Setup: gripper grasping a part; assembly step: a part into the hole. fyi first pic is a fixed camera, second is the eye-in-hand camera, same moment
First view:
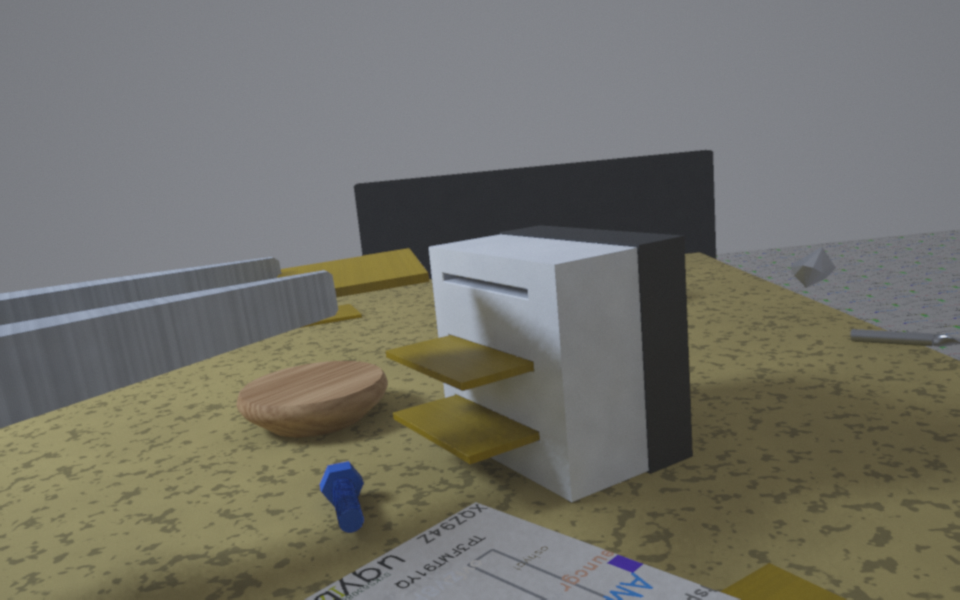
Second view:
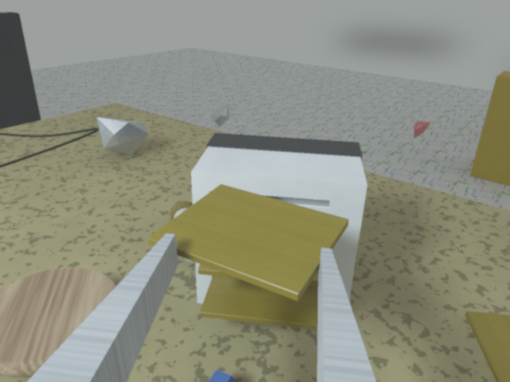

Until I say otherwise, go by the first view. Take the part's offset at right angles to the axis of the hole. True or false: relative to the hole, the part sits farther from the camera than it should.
False
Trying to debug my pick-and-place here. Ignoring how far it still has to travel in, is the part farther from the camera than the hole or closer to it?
Closer
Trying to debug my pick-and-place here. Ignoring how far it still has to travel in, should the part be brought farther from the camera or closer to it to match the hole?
Farther
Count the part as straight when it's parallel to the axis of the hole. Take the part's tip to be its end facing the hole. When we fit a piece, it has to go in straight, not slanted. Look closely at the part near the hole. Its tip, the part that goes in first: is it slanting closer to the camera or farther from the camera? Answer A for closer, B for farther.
A
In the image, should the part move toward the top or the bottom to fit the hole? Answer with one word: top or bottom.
bottom
